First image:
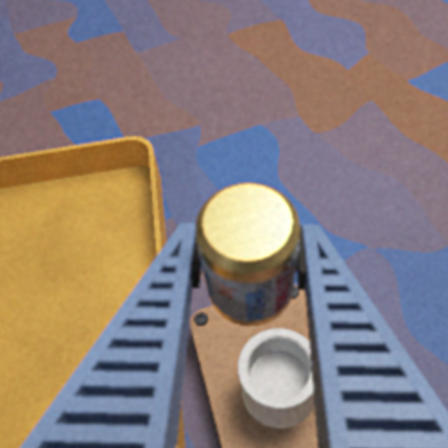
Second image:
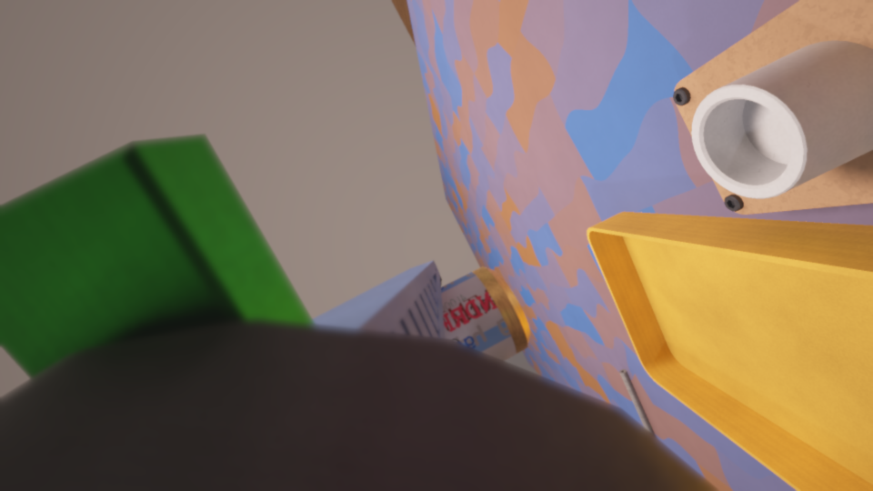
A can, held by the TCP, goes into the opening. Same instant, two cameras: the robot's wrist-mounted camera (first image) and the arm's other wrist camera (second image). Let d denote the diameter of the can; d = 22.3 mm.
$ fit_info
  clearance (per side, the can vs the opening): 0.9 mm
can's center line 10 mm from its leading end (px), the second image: (474, 321)

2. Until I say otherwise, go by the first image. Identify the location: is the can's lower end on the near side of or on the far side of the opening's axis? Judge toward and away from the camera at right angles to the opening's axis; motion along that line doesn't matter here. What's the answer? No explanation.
near side
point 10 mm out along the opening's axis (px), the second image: (705, 161)

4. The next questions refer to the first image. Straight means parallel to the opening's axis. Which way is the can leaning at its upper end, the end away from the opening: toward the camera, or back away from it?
Toward the camera
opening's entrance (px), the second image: (739, 145)
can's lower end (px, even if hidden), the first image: (250, 288)
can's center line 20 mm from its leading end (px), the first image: (248, 252)
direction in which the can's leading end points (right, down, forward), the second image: [0.89, -0.44, 0.10]
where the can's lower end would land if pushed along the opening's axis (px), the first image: (259, 388)
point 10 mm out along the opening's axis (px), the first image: (278, 355)
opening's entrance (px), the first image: (279, 366)
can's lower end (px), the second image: (509, 303)
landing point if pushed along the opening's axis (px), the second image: (775, 173)
